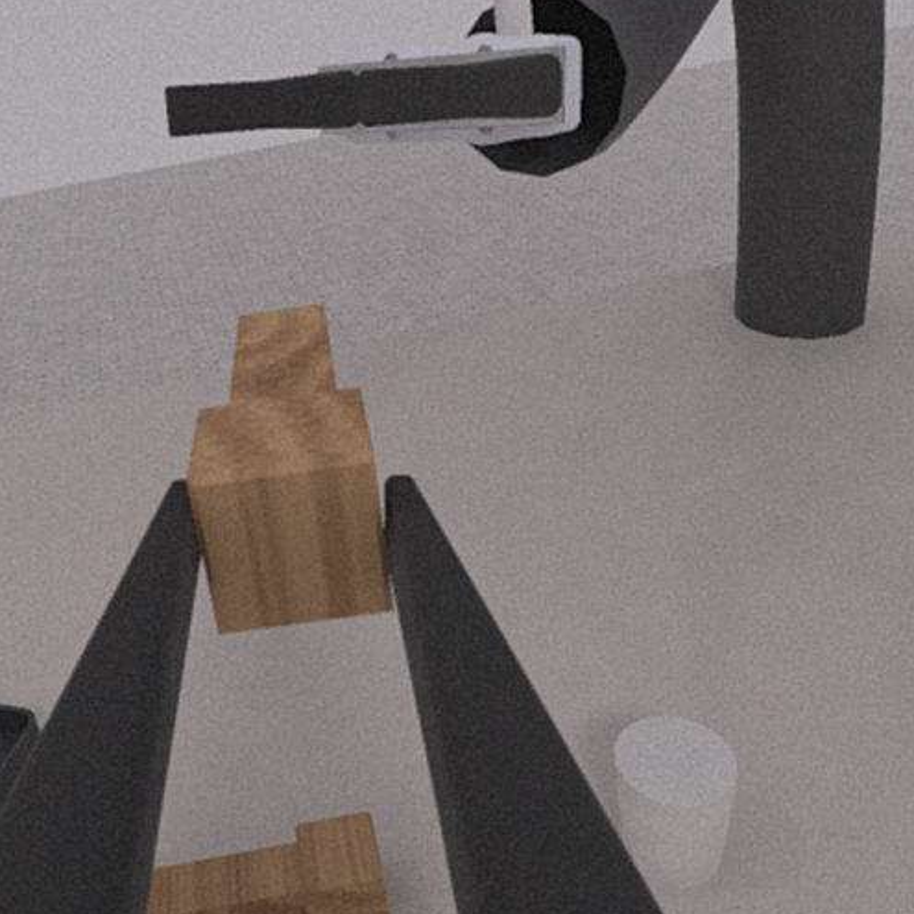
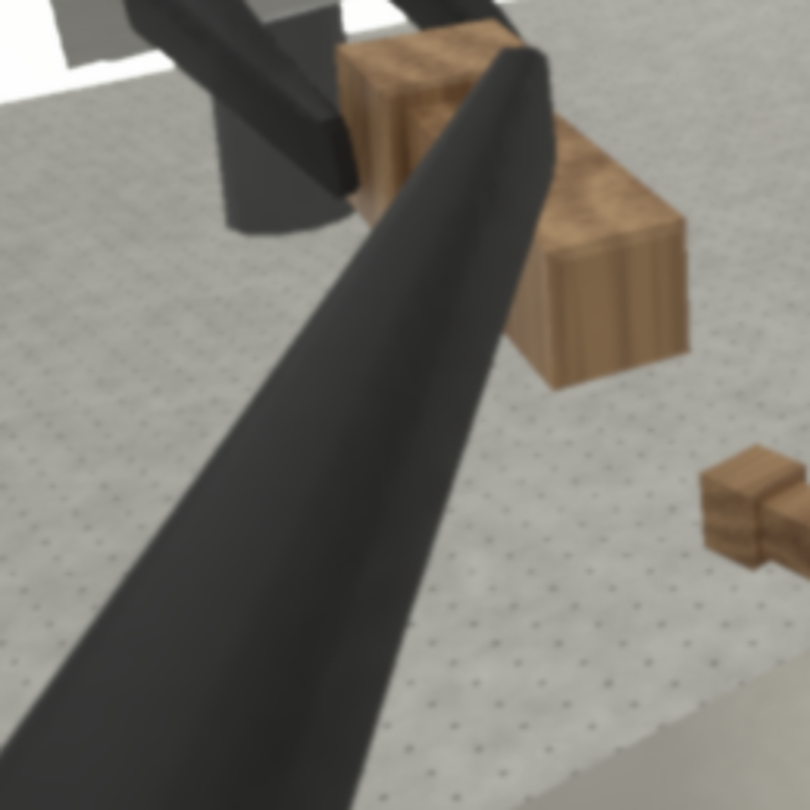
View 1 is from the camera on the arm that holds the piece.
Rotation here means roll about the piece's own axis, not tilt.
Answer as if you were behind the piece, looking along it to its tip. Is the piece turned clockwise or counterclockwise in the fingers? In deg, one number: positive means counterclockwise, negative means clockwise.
7
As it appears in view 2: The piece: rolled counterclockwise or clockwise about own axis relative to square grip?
Clockwise
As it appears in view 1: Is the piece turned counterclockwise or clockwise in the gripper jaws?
Counterclockwise
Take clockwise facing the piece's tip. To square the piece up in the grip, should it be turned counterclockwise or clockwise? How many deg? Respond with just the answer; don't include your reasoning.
7 deg counterclockwise
